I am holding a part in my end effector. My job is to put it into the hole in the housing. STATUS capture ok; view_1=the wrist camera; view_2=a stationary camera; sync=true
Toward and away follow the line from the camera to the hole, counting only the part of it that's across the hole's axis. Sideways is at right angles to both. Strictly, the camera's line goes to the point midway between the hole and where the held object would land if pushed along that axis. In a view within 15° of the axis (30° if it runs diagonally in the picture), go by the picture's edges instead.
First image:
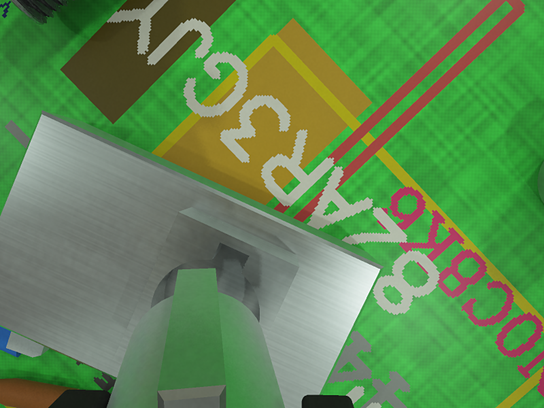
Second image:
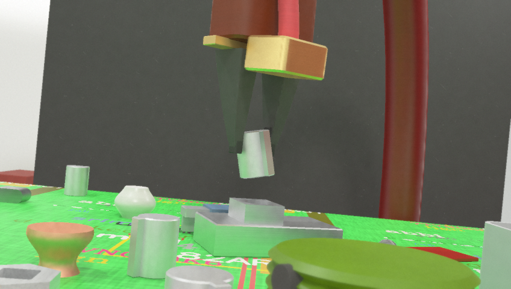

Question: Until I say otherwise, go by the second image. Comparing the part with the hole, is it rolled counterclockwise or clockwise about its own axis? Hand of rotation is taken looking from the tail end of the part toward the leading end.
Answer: Counterclockwise

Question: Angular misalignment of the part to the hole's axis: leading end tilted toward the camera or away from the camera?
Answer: Away

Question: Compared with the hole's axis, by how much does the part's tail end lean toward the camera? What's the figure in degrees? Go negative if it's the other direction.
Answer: +3

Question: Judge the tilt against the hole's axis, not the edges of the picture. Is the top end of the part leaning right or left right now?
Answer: Left

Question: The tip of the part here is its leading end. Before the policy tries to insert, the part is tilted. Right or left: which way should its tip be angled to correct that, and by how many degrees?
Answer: Left, 13 degrees

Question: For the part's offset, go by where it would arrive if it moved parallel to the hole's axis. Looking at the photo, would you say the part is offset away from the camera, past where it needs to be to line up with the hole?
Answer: No

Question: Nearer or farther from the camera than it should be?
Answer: nearer

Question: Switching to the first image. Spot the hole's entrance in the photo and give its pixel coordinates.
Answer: [205, 313]

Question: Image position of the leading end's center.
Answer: [198, 352]

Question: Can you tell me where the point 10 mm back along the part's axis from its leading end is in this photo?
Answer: [197, 387]

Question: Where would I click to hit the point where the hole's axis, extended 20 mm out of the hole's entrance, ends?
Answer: [183, 353]

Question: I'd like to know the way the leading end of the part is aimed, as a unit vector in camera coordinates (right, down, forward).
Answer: [-0.17, -0.19, 0.97]

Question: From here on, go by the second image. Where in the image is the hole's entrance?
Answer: [256, 201]

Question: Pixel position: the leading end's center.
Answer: [256, 175]

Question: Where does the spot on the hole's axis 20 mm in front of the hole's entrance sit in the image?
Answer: [259, 174]

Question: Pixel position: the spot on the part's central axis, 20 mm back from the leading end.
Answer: [253, 148]

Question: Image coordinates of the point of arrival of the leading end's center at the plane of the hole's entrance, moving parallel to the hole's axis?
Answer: [253, 201]

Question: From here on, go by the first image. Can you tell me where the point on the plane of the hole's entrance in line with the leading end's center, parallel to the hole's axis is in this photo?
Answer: [215, 314]
